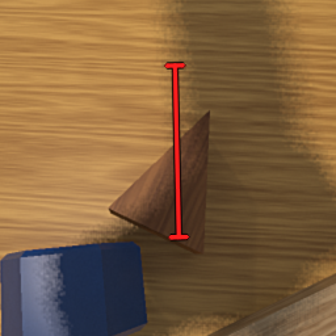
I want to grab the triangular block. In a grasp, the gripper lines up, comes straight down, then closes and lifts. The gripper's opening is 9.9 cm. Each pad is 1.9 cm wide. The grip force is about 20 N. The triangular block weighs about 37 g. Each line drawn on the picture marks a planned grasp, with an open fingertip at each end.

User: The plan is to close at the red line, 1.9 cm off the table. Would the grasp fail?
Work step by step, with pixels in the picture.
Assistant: Open fingertips: (178, 237) and (175, 65)
Way in: a finger hits the triangular block at (197, 238).
Answer: Yes.
